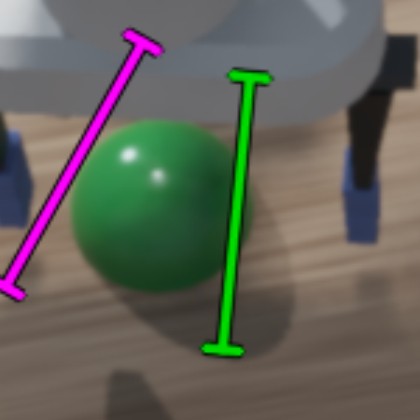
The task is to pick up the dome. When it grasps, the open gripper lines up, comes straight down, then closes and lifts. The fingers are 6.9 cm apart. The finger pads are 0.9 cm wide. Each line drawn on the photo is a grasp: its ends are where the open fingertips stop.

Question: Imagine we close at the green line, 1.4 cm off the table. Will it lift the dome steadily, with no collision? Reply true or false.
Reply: false
